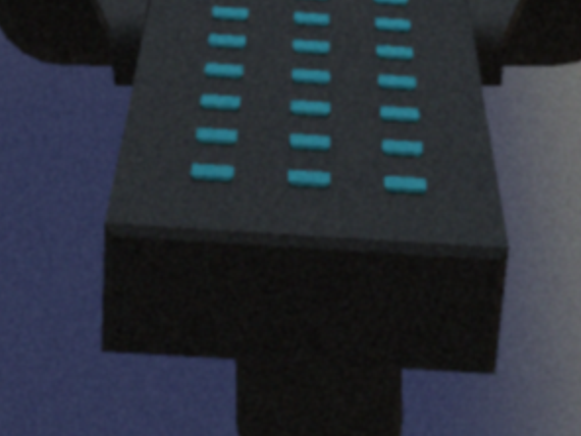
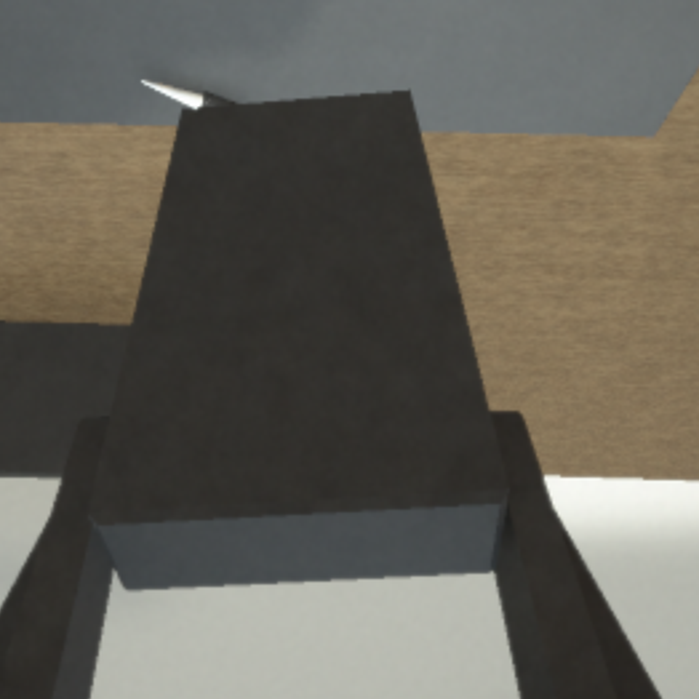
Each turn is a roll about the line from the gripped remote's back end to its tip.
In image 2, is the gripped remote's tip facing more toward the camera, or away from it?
away

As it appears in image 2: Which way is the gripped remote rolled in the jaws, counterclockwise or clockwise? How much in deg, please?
4 deg counterclockwise

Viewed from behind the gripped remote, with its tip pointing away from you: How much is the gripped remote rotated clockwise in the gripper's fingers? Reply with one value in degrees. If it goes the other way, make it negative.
-4
